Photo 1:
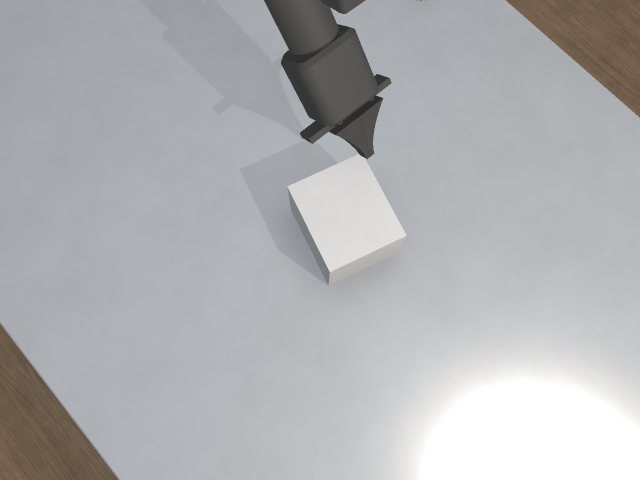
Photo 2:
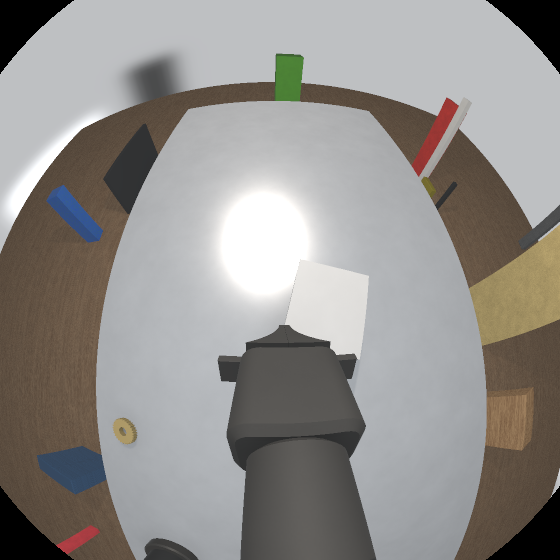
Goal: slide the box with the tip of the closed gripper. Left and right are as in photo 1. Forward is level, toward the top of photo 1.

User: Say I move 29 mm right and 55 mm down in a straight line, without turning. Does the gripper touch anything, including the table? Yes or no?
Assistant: Yes
